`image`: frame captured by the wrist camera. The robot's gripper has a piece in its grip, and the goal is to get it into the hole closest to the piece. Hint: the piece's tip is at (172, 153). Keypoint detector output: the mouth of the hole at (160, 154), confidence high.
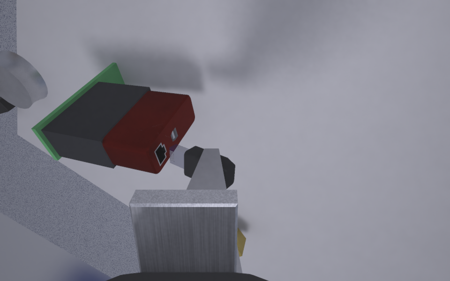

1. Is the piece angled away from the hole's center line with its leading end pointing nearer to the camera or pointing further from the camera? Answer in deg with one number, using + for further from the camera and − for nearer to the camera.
+9
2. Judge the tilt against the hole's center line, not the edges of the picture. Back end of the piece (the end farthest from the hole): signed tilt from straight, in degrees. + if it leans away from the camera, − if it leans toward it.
-9°
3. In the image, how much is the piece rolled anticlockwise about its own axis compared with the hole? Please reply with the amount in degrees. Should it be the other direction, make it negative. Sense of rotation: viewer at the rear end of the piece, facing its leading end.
-19
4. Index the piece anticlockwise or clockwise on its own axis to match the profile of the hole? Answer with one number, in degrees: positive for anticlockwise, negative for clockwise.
+19
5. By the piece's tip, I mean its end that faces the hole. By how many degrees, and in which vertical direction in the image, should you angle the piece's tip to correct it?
9° down
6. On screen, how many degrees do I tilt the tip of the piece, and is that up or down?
9°, down
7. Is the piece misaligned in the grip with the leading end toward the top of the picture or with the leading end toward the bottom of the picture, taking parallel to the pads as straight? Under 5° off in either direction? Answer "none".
none
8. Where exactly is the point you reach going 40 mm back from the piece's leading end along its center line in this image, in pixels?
(222, 173)
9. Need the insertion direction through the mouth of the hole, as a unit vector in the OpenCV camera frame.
[-0.93, -0.15, 0.33]
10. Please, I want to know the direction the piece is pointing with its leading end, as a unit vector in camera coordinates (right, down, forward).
[-0.83, -0.28, 0.48]
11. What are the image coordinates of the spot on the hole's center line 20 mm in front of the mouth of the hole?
(186, 159)
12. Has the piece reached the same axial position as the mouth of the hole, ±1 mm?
No
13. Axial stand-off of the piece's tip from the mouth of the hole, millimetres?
8.8 mm
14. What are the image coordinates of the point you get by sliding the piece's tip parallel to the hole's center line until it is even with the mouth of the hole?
(161, 151)
